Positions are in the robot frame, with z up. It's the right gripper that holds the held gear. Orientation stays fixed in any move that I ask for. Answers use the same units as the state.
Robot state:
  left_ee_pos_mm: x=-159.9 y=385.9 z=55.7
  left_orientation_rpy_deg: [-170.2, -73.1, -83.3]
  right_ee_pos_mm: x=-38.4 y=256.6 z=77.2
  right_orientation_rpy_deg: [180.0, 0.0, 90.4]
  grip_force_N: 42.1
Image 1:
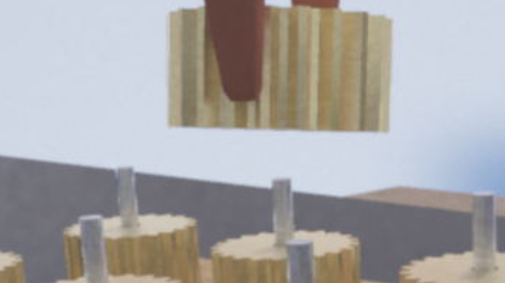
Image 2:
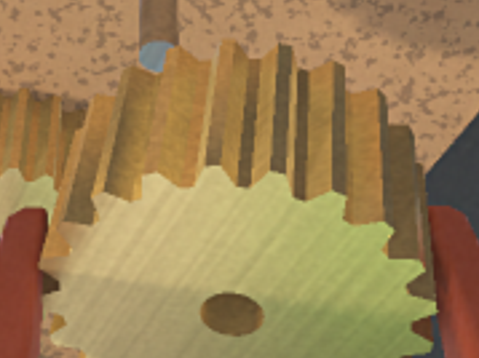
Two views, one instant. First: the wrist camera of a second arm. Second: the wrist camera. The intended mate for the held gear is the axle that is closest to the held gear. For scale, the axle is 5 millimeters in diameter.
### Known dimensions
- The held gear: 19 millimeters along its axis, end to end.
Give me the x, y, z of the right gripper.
x=-38.4 y=256.6 z=77.2
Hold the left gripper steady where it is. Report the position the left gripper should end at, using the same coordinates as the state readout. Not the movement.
x=-159.9 y=385.9 z=55.7
